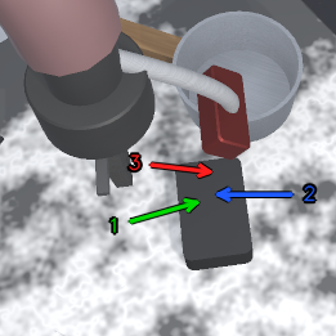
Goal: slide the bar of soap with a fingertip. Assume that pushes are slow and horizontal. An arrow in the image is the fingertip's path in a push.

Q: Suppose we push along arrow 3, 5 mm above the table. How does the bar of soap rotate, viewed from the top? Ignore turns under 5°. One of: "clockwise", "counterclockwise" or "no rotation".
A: clockwise

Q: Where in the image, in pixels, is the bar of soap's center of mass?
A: [213, 212]

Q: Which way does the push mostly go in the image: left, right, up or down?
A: right

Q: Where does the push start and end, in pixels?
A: From [151, 164] to [209, 171]
